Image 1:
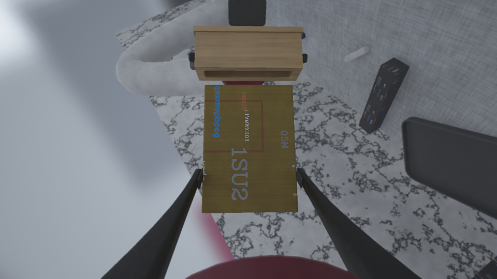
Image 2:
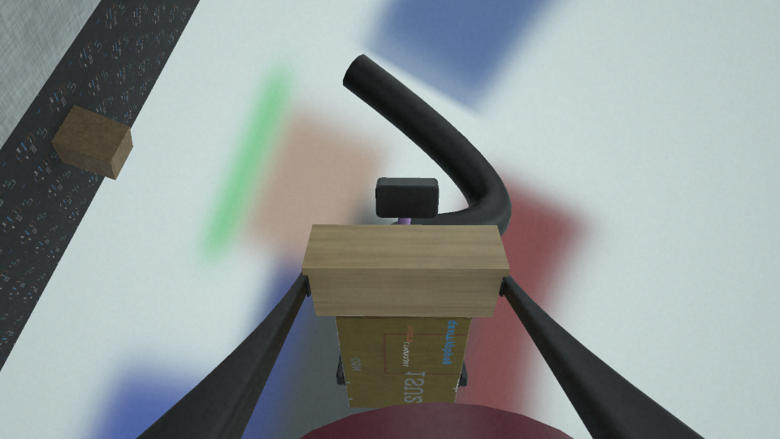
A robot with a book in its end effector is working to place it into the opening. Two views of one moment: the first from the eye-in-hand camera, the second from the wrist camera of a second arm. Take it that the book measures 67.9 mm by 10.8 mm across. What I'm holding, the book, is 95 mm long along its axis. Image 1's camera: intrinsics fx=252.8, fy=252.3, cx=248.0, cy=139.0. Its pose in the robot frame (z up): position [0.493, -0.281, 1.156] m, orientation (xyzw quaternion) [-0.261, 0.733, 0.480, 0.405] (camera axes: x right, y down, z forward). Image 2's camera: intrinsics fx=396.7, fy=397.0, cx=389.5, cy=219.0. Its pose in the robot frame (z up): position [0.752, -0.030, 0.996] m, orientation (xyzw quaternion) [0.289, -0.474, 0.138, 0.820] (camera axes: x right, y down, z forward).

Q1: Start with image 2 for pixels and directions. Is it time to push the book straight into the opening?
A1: Yes. It's lined up and straight, so push it straight in.
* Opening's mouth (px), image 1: (248, 74)
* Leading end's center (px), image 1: (248, 87)
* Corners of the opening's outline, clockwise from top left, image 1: (203, 70), (293, 71), (290, 77), (205, 77)
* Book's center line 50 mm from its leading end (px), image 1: (249, 149)
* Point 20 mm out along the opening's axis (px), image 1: (248, 98)
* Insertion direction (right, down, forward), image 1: [-0.01, -0.98, 0.19]
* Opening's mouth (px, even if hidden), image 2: (403, 295)
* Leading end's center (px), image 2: (403, 309)
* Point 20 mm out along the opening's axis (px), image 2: (403, 320)
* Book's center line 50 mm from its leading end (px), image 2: (402, 363)
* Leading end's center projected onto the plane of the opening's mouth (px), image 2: (403, 295)
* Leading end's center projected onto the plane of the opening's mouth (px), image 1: (248, 74)

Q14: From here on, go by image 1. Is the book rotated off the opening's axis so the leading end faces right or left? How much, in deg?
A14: 0 degrees
